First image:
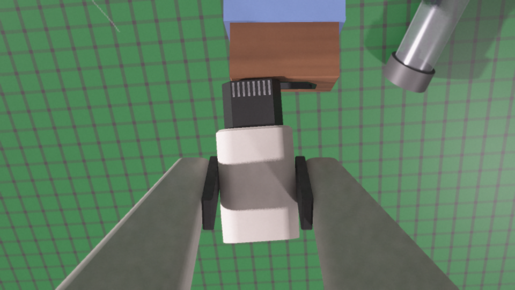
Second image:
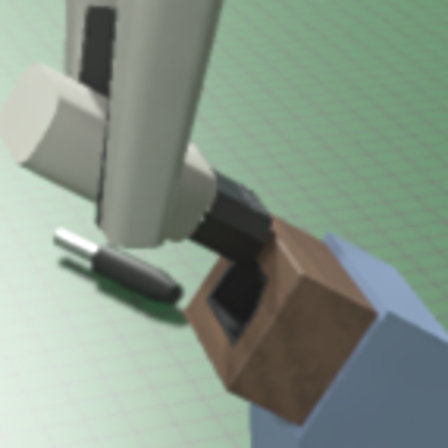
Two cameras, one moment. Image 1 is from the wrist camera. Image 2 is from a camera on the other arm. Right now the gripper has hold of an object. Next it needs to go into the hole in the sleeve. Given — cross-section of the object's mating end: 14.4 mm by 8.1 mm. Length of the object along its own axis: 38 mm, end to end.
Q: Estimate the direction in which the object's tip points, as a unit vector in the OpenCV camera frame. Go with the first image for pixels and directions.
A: [-0.07, -0.99, 0.08]

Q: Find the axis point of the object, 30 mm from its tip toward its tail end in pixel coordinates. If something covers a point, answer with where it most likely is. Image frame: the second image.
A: (78, 139)

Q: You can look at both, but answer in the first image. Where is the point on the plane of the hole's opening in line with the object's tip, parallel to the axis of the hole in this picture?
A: (250, 80)

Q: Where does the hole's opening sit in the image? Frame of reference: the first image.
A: (283, 85)

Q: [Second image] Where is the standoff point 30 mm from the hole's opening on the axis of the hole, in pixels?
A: (61, 202)

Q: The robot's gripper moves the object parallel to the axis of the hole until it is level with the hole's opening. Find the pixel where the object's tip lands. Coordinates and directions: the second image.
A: (253, 228)

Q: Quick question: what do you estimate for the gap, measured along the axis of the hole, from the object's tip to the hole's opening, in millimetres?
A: 0.6 mm

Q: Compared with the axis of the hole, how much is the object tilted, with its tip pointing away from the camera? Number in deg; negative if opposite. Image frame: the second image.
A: 4

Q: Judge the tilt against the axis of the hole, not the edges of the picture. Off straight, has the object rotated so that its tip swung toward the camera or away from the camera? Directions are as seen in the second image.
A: Away from the camera

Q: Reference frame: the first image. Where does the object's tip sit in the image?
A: (250, 82)

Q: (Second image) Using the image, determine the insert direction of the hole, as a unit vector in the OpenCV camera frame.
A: [0.77, 0.38, 0.52]

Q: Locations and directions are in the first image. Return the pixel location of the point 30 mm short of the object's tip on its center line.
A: (259, 204)

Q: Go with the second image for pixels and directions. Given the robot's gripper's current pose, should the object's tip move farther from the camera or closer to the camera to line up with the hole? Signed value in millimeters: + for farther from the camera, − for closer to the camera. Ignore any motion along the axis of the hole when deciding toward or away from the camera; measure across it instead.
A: -6.2

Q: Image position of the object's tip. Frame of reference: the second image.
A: (249, 227)

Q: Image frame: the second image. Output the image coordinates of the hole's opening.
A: (238, 293)
